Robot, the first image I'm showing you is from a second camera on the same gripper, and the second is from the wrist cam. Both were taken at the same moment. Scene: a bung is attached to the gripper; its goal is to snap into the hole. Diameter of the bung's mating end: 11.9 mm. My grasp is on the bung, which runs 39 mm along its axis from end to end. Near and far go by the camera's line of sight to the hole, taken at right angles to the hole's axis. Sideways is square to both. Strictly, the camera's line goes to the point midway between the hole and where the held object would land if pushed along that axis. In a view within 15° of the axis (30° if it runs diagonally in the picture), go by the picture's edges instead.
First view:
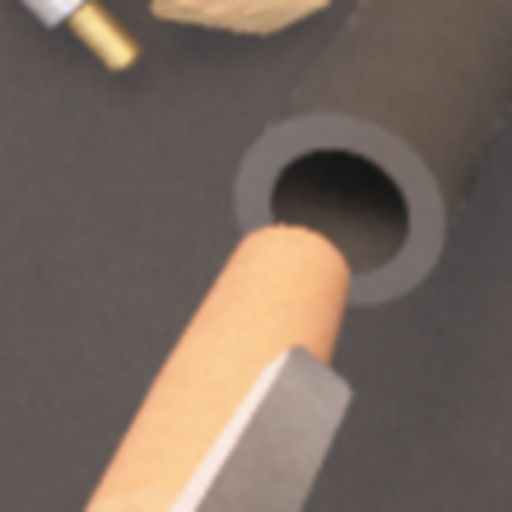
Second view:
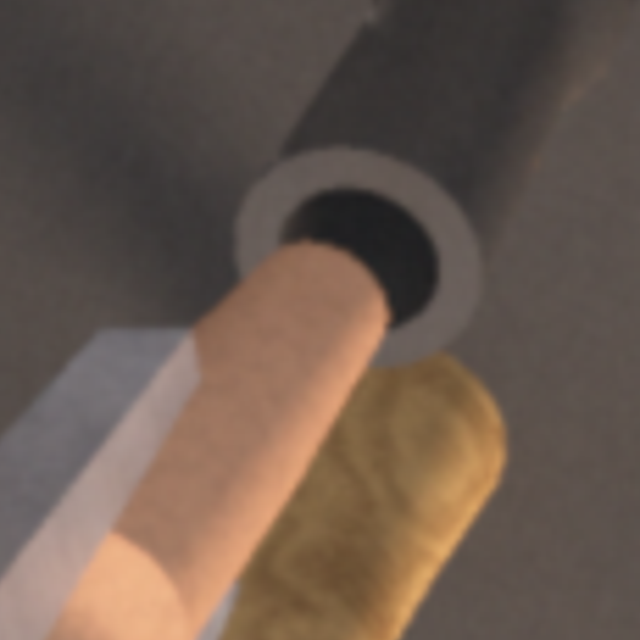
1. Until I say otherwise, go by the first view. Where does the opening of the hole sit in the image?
[340, 212]
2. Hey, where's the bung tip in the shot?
[291, 277]
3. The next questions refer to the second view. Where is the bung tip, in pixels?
[319, 304]
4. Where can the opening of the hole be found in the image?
[358, 260]
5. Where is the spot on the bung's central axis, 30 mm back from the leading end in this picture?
[146, 527]
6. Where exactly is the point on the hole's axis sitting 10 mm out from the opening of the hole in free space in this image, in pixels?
[324, 324]
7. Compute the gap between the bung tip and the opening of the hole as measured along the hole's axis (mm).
10.8 mm
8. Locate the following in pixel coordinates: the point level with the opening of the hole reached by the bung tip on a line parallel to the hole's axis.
[357, 237]
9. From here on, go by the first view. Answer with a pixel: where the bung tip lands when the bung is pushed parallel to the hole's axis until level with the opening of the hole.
[324, 224]
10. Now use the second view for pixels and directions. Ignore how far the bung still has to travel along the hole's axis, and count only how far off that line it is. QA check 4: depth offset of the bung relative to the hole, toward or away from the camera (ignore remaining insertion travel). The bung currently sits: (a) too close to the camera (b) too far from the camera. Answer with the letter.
a
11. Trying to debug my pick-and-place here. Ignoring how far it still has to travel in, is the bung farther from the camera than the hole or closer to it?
Closer
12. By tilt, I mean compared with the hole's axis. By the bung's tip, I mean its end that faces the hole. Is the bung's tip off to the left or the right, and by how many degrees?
The right, 5°
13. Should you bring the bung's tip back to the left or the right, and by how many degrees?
The left, 5°
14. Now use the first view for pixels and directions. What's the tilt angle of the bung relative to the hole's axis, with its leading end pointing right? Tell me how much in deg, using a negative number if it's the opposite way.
-2
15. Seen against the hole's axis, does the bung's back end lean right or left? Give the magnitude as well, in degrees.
right, 2°
